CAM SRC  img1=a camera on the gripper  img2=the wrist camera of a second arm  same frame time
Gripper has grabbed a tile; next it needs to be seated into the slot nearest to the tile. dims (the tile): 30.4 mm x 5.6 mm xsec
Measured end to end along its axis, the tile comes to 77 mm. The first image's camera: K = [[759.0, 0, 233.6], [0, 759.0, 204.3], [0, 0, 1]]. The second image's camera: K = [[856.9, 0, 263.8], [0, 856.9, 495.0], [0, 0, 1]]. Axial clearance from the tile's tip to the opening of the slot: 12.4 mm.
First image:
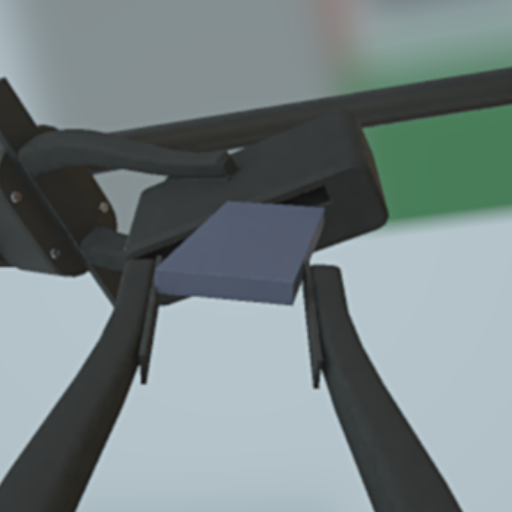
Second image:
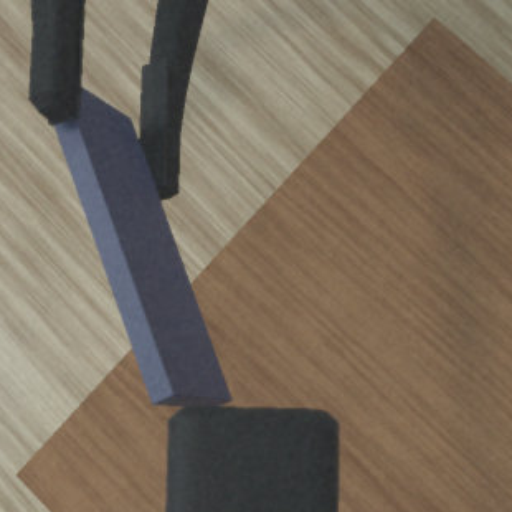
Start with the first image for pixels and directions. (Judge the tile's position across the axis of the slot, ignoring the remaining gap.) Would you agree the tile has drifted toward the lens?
Yes

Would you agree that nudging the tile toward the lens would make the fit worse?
Yes

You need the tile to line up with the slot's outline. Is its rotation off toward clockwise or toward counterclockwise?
It's off toward clockwise.

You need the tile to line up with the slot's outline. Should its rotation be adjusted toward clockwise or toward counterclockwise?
It should be adjusted toward counterclockwise.

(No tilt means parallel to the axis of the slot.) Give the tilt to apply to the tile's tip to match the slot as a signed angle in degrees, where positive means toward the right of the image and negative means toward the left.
-8°

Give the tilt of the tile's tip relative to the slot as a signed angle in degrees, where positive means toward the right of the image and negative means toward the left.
+8°

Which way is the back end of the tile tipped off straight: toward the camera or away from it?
The back end is tipped toward the camera.

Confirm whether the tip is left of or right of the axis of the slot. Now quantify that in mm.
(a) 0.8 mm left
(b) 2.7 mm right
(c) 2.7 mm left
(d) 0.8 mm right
c

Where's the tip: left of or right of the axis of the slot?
Left
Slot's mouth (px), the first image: [283, 210]
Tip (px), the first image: [275, 213]
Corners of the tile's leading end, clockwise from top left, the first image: [227, 201], [324, 207], [323, 225], [227, 218]
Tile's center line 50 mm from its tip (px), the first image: [245, 255]
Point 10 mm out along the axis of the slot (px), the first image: [284, 226]
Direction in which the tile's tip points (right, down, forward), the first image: [0.20, -0.20, 0.96]
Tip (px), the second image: [195, 402]
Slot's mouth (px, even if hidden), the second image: [224, 456]
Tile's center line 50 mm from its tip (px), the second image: [124, 204]
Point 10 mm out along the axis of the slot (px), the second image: [225, 413]
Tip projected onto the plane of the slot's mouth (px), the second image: [193, 455]
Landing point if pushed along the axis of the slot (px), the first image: [274, 193]
